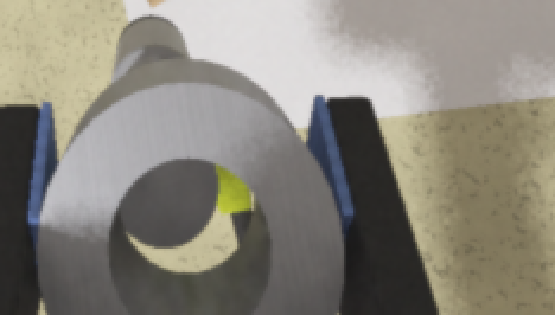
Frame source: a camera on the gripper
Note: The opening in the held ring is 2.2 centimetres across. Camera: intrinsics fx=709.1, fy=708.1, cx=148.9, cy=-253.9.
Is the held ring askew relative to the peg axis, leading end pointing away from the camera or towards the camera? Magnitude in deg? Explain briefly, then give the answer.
If it were straight, the held ring would be seen about 18° from end-on
It's seen about 18° from end-on
Its tail end leans 18 - 18 = 0°
Answer: 0 degrees
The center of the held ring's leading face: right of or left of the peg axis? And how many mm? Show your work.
Leading end at (185, 194), peg at (164, 186)
Gap along the axis ≈ 3.8 mm
Pushed straight on, it lands at (184, 186)
Its miss has a component of 19.8 px right
Scale that way ≈ 6.0 px/mm
Offset = 19.8 / 6.0 = 3.3 mm
Answer: right, 3.3 mm
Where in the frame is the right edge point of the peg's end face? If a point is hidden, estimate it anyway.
(218, 177)
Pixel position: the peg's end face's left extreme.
(110, 195)
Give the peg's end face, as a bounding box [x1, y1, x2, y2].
[109, 126, 218, 248]
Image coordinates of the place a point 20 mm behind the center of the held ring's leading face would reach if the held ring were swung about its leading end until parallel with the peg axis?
(195, 249)
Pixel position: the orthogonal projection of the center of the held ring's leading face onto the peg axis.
(165, 194)
